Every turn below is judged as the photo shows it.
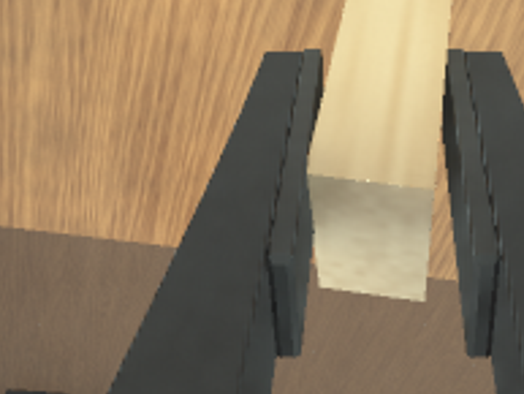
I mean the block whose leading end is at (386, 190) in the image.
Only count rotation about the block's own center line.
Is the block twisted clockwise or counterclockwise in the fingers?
clockwise
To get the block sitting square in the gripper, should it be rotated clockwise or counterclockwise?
counterclockwise
